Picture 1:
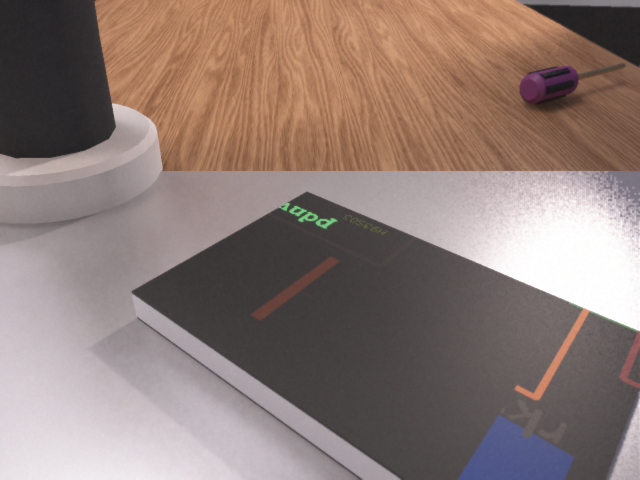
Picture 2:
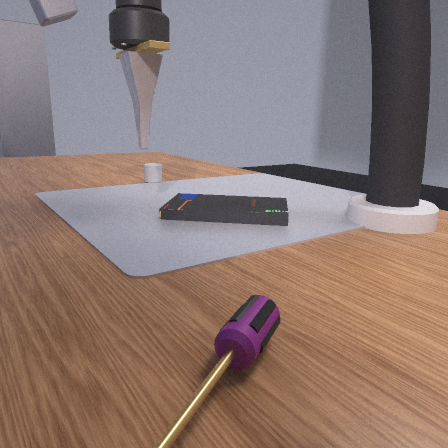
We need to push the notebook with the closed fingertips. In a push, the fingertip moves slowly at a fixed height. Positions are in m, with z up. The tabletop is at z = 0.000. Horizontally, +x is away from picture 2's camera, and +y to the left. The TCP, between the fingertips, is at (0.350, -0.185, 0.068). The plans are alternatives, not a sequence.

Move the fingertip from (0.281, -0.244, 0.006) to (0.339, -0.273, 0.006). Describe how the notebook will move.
It slides along with almost no turn.

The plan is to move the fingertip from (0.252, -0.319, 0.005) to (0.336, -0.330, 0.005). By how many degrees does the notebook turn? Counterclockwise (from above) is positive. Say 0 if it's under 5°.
22

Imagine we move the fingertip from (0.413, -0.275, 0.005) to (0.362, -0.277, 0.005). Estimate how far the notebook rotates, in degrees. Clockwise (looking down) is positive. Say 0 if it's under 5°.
0

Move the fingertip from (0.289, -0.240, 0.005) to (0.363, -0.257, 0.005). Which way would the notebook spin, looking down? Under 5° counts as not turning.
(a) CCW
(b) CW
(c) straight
b

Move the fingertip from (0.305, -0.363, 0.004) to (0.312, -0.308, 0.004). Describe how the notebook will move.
It slides, and turns clockwise by about 10° (seen from above).

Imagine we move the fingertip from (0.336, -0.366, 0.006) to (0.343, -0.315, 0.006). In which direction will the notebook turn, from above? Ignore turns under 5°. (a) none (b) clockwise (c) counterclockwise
a

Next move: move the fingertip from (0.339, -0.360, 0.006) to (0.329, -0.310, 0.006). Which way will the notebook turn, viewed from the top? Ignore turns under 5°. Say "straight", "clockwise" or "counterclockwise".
clockwise

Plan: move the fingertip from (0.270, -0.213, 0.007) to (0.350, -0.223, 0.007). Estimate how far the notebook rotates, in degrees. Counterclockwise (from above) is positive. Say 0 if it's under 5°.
-22

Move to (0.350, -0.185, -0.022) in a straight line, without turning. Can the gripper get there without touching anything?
No

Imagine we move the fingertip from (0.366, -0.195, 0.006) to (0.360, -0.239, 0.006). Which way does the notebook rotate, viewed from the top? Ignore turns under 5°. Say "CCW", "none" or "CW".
none

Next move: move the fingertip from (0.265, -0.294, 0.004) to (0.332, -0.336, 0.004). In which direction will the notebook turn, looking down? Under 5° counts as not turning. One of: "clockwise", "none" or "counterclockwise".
counterclockwise

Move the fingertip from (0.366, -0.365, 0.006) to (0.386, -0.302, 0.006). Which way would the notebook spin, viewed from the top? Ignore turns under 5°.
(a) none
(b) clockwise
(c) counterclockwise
c

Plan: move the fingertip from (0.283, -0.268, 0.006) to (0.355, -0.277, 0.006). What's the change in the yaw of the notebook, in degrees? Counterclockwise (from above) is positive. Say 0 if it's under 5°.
0

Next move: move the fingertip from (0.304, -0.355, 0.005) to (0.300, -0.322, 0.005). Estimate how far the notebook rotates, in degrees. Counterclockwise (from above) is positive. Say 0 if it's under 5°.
-9

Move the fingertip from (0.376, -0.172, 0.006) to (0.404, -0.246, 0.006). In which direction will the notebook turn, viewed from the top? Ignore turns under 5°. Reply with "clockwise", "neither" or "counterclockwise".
clockwise

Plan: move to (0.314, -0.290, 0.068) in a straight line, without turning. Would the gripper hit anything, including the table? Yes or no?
No
